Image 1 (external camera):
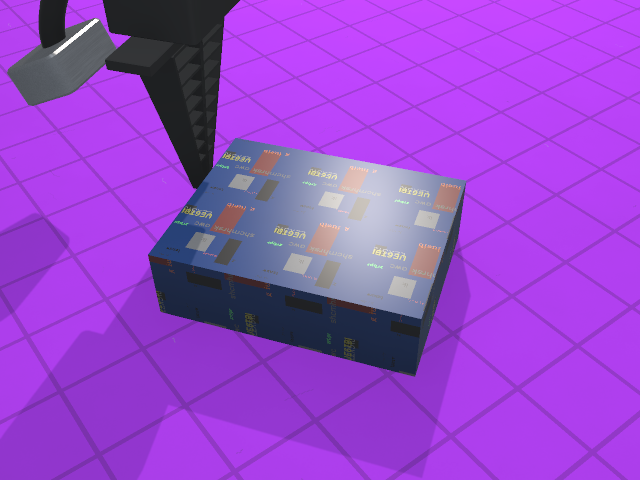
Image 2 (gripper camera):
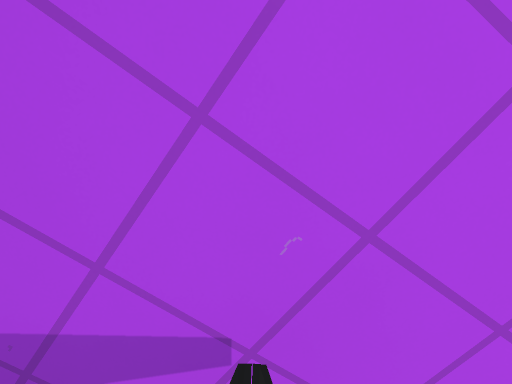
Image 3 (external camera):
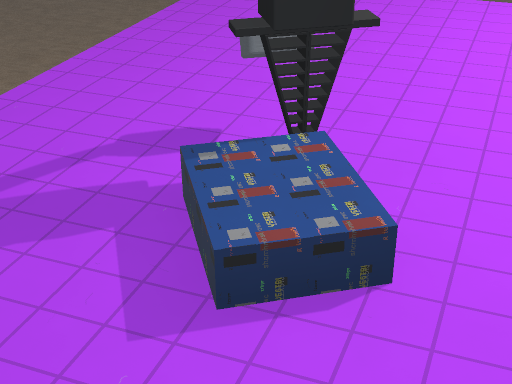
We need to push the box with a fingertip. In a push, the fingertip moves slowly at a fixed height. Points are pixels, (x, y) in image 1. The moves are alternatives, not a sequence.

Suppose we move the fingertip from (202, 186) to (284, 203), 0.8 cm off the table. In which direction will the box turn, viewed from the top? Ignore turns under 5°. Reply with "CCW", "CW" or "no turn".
CW

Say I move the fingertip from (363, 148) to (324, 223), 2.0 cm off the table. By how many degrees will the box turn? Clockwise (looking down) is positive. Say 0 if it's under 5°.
0

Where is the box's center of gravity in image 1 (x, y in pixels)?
(316, 245)

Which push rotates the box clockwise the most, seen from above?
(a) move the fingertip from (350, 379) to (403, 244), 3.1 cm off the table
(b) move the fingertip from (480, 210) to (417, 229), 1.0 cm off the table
(b)

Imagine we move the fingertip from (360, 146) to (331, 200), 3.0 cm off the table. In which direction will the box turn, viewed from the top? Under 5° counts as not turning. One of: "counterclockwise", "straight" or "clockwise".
straight

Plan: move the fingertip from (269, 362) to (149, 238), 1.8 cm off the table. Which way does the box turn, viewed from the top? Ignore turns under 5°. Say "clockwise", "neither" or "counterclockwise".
clockwise

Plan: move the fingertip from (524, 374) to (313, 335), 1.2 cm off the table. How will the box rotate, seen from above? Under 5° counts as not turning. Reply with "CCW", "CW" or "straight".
CW

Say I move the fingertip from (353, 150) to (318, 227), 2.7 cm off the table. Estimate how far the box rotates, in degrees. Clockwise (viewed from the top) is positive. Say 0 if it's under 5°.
0

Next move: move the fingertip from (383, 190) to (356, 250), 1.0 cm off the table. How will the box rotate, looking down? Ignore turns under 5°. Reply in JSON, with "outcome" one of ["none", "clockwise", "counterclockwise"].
{"outcome": "clockwise"}

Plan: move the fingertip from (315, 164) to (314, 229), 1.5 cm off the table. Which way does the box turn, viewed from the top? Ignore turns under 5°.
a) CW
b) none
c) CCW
b

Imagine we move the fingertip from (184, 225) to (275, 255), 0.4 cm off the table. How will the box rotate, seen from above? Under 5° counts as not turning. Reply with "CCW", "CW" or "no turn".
no turn

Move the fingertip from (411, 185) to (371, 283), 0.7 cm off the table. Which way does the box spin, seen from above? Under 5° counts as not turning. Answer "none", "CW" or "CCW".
CW
